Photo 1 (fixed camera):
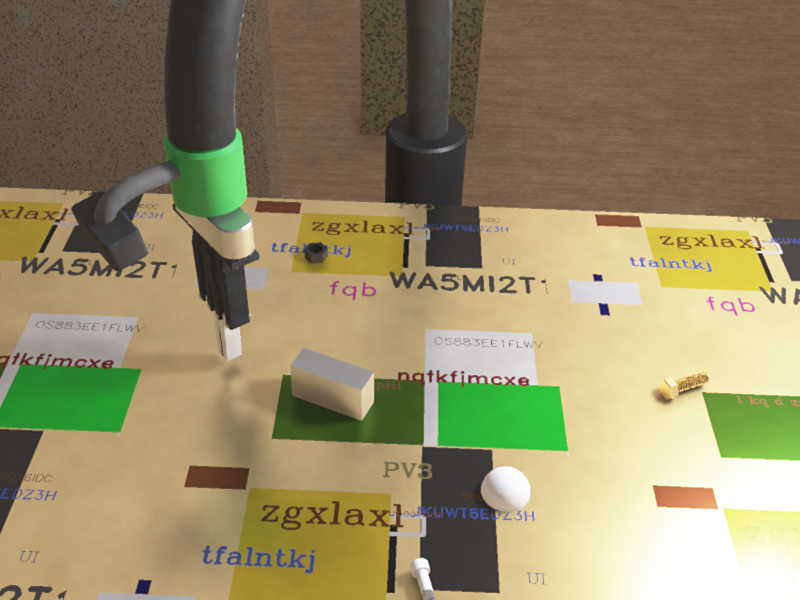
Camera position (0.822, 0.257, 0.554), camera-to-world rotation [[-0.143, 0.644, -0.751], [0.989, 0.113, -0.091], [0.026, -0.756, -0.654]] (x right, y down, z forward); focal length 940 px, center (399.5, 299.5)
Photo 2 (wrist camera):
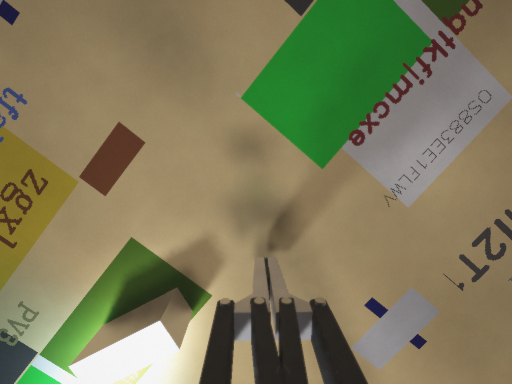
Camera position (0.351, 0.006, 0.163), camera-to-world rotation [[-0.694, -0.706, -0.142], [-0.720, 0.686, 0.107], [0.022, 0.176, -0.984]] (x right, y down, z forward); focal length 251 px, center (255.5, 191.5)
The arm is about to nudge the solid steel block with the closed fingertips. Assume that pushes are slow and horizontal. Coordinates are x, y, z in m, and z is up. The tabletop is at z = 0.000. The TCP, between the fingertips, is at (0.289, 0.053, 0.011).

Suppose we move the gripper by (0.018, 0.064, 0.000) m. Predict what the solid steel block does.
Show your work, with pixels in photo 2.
The push goes from (265, 267) to (177, 312).
In photo 2, it goes mostly left.
The center of mass is at (137, 336). Projected to the push's height, it's at (141, 330).
The push's line passes through the center of mass.
Pushing left, through the center of mass, slides it with almost no turn.
Answer: It slides along with almost no turn.

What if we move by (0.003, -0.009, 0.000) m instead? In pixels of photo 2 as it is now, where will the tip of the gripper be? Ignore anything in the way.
(271, 255)

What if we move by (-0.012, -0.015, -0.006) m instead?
(293, 260)

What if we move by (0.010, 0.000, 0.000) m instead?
(254, 256)
